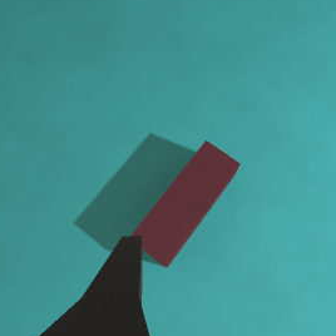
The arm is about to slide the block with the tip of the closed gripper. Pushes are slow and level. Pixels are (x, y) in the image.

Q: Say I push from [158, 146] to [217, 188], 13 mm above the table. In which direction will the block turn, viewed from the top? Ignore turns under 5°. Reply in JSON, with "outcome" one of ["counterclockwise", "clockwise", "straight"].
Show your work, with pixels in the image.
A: In the image, it goes mostly right.
The center of mass is at [186, 204].
The push's line passes above the center of mass.
Pushing right, above the center of mass, turns it clockwise.
Answer: {"outcome": "clockwise"}
